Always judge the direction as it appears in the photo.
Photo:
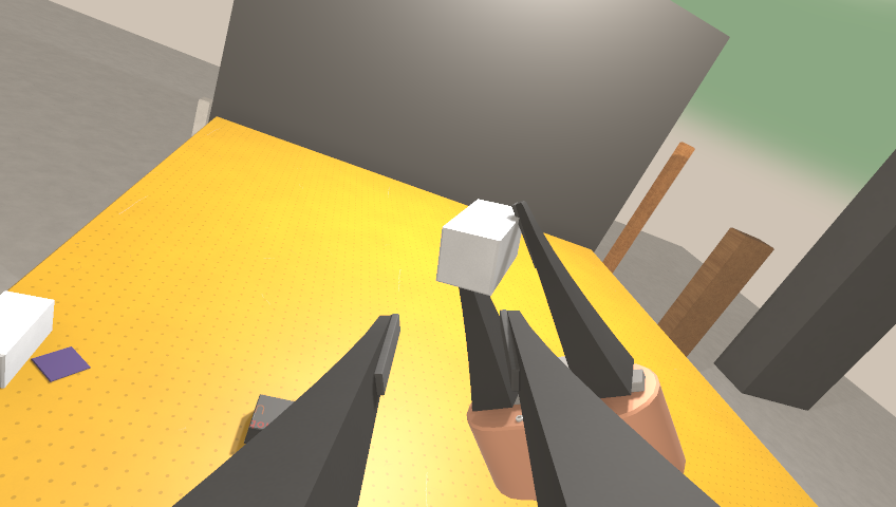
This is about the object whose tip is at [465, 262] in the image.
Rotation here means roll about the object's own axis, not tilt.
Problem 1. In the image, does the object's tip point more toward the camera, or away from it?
toward
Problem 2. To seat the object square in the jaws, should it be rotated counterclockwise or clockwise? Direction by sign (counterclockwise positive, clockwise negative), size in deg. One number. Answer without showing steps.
+31.0
